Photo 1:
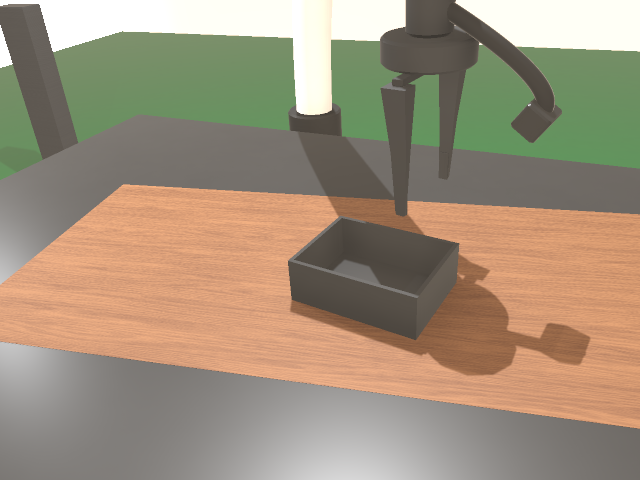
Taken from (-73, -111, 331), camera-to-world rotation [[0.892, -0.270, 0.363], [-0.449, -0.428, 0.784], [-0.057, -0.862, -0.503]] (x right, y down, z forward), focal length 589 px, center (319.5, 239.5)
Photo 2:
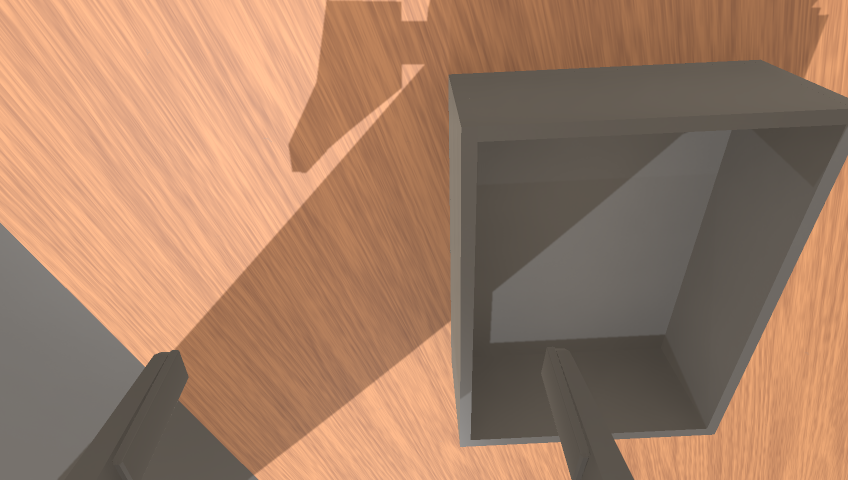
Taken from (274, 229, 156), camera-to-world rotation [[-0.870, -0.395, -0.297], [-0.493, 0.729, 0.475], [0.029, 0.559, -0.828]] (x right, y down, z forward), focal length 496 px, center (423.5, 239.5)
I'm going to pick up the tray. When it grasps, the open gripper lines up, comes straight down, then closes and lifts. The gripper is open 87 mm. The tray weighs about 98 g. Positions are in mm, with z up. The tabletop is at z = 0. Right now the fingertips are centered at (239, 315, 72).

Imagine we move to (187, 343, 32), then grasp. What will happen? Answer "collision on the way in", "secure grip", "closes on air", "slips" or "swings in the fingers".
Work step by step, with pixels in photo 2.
Open fingertips: (348, 371) and (582, 368)
Their height above the table: 32 mm
Way in: clear.
The fingers overlap it by 13 mm from their tips.
Width at the pads: 3 mm
Once gripped, the pads press on it head-on.
Weight: about 98 g
Center of mass: (589, 262), 58 mm horizontally from the middle of where it's gripped
The pads can hold that.
Answer: secure grip
